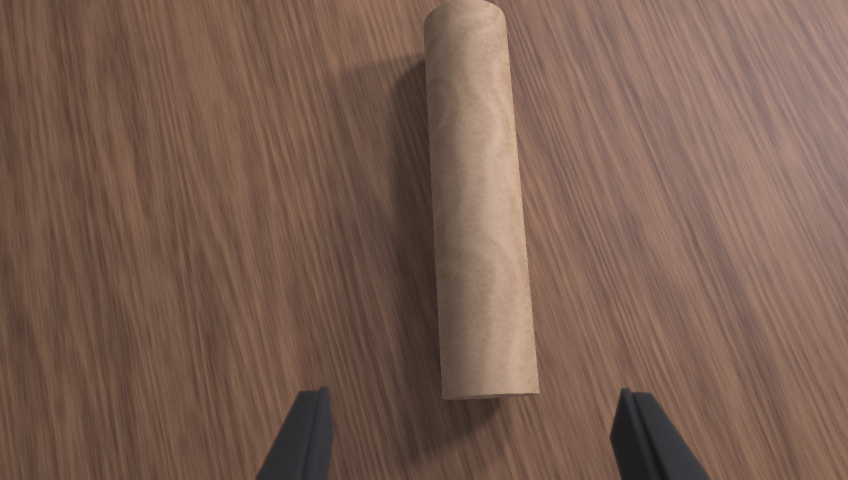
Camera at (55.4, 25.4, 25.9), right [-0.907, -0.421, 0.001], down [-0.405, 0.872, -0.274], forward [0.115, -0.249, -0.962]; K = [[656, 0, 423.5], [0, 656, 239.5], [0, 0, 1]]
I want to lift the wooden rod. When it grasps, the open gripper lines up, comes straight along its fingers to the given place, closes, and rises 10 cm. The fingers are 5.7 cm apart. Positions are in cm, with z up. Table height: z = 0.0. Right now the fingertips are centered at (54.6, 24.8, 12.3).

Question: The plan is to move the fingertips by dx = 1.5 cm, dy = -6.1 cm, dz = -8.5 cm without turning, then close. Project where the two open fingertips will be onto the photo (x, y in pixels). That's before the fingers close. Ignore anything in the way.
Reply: (404, 236) and (566, 237)

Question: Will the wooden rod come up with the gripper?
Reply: No

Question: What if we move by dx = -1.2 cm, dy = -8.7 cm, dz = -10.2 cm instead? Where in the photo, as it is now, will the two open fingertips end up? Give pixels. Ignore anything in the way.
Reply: (498, 217) and (648, 218)

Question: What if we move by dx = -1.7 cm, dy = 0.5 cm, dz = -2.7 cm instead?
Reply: (399, 464) and (641, 465)

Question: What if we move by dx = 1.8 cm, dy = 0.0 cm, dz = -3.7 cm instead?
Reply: (291, 384) and (511, 385)

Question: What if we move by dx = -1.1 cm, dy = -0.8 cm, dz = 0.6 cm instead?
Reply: (395, 397) and (688, 398)

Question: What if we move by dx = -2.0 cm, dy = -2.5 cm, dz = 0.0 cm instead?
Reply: (469, 340) and (744, 342)

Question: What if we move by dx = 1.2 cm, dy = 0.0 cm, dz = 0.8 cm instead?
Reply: (267, 384) and (566, 385)
